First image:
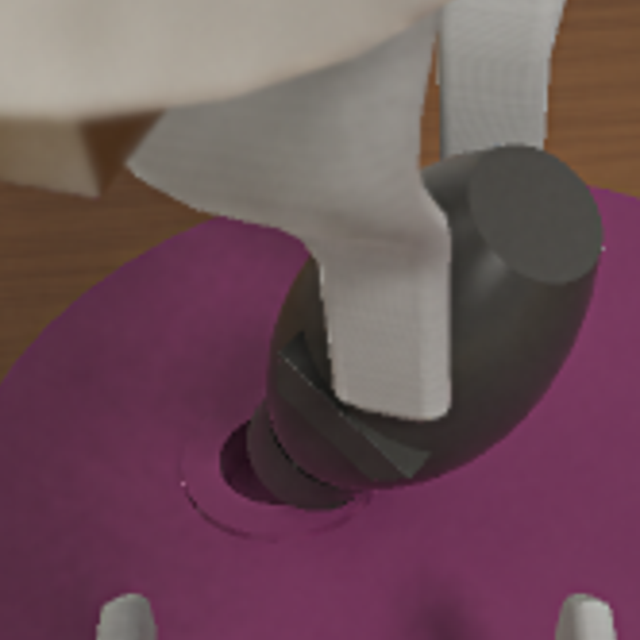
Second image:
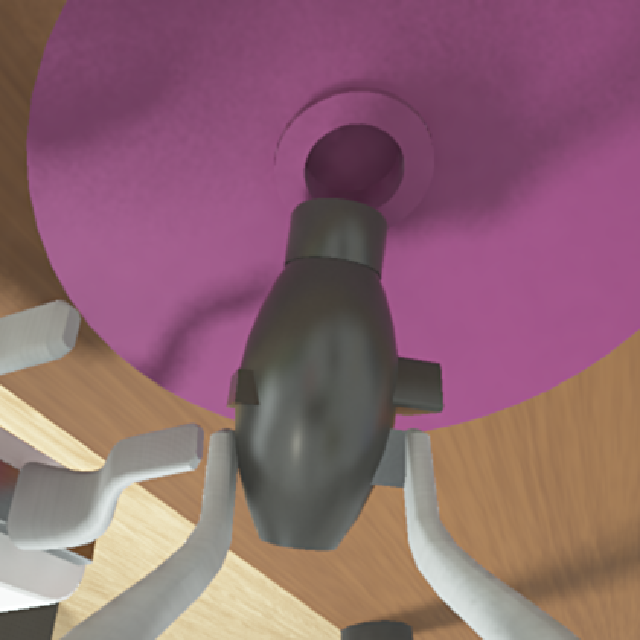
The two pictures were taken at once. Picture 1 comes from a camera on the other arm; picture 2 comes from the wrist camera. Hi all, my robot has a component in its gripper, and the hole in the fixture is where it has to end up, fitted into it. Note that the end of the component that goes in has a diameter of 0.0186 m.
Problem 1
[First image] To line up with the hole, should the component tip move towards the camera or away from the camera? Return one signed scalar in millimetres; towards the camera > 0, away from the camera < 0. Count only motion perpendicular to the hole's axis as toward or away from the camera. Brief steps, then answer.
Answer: The first image: tip at [308, 450], hole at [283, 455]
The second image: tip at [339, 218], hole at [354, 172]
Let g be the gap along the axis, d the offset away from the first image's camera, and s the offset to the right in the first image
s ≈ 3.7 mm
In the first image it looks 0.2 mm out along the axis: 0.69 g + 0.72 d - 0.01 s = 0.2
In the second image it looks -3.9 mm across the axis (right is positive): 0.95 d + 0.32 s = -3.9
Solving: g = 5.9 mm, d = -5.4 mm
Answer: -5.4
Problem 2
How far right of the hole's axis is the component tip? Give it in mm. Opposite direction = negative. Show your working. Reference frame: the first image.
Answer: Tip at [308, 450], hole at [283, 455]
Gap along the axis ≈ 5.9 mm
Pushed straight in, it lands at [311, 478]
Its miss has a component of 25.3 px right
Scale that way ≈ 6.83 px/mm
Offset = 25.3 / 6.83 = 3.7 mm
Answer: 3.7
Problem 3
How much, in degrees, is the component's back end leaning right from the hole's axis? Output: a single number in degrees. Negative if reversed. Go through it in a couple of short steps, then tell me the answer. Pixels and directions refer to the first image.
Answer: Tip at [308, 450]
50 mm back along its center line: [477, 275]
If it were straight, that would be at [265, 124]
The difference has a component of 182.8 px right
At about 9.62 px/mm, that's 182.8 / 9.62 = 19.0 mm
Its back end leans asin(19.0 / 50) = 22° that way, so its tip points left
Answer: 22
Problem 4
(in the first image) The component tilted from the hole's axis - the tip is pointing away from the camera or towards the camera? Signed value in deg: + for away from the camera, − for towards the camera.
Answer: 25
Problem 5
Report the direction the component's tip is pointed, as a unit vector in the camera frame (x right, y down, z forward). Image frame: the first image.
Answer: [-0.38, 0.27, 0.89]
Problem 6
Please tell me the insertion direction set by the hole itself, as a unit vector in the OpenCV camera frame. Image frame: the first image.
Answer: [0.06, 0.61, 0.79]
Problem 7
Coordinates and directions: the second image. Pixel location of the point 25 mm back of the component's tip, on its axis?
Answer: [323, 346]
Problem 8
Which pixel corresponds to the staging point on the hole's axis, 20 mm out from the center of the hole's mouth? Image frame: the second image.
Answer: [363, 241]
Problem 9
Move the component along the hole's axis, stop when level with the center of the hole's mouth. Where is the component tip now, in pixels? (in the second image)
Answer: [337, 199]
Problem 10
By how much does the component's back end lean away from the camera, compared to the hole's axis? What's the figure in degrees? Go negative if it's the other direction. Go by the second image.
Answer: 30
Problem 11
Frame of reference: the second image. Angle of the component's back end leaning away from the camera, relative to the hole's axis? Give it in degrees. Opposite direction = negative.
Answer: 30
